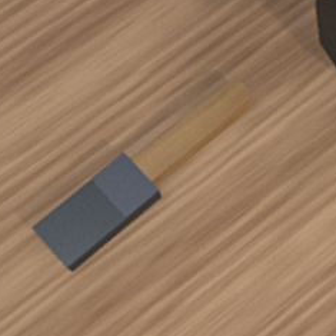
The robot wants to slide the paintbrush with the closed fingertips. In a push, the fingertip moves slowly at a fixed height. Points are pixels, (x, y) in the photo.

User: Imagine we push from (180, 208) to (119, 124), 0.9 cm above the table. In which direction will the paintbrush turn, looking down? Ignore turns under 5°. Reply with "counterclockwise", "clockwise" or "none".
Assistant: counterclockwise
